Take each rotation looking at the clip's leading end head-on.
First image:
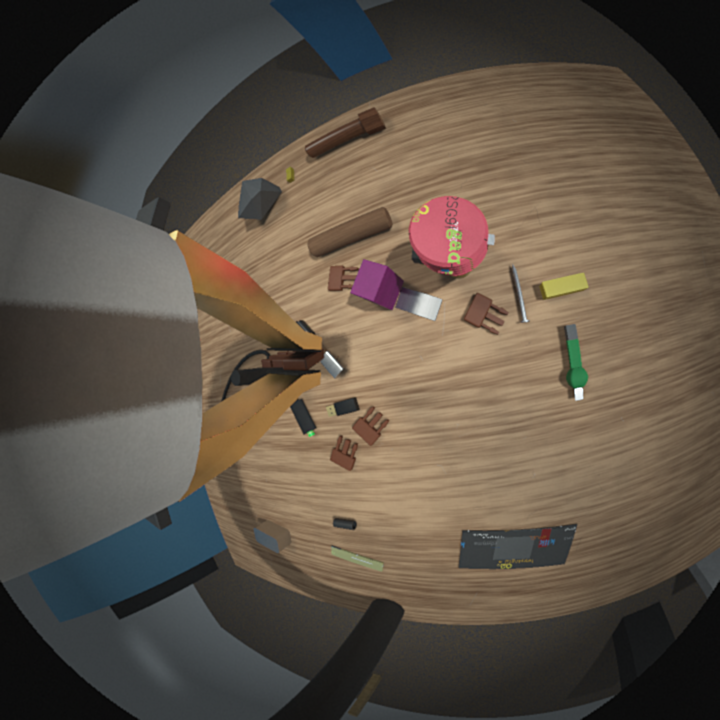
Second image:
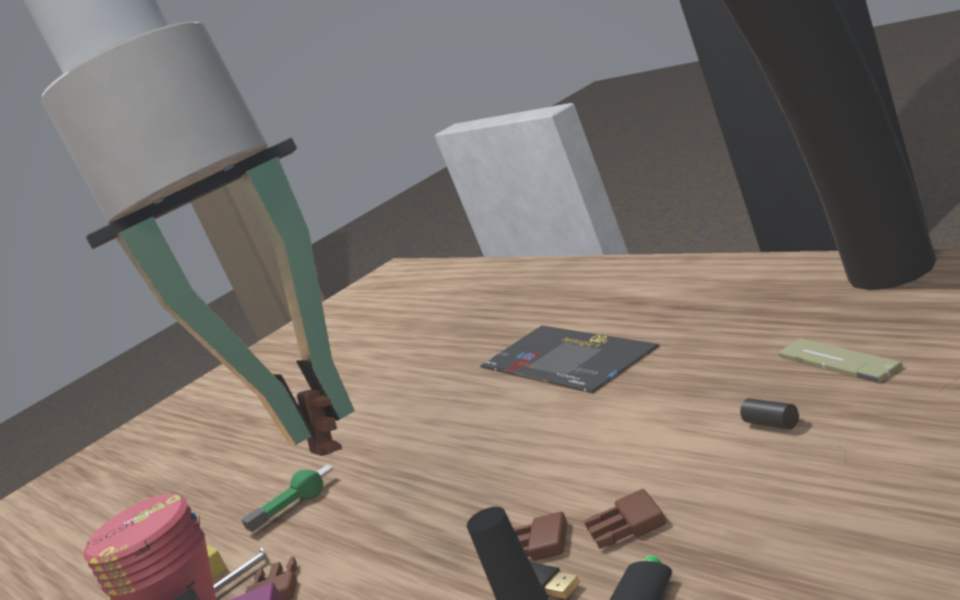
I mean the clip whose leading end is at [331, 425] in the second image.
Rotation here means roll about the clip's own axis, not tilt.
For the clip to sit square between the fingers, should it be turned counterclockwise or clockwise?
Counterclockwise
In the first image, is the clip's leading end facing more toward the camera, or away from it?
Away
